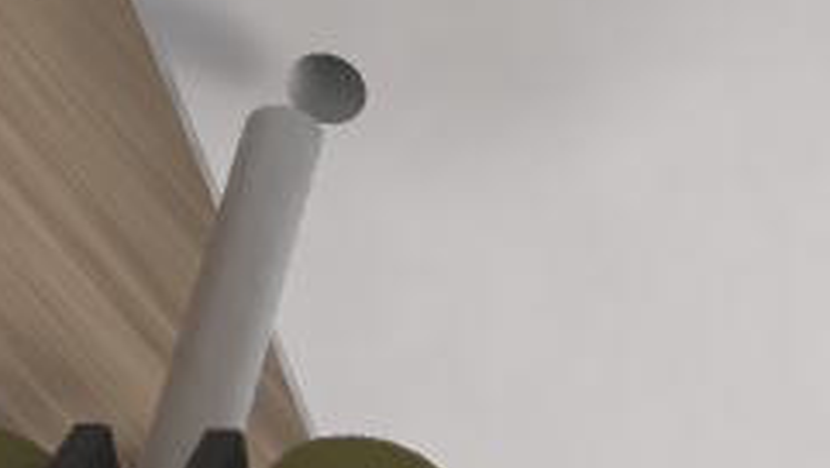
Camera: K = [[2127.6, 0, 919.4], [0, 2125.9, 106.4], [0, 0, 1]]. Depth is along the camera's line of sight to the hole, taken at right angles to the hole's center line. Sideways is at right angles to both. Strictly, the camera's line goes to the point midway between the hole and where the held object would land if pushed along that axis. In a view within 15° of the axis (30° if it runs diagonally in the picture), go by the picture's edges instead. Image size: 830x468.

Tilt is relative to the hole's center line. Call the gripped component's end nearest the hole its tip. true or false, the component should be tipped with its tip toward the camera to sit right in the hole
false
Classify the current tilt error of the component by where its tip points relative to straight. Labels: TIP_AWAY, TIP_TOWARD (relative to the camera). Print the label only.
TIP_TOWARD
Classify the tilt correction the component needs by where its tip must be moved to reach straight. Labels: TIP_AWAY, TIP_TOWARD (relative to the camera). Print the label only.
TIP_AWAY
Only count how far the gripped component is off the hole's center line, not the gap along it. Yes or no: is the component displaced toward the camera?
No
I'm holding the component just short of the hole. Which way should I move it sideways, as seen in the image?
Right.
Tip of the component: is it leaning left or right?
Left.
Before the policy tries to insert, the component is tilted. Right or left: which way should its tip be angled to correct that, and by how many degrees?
Right, 11.7 degrees
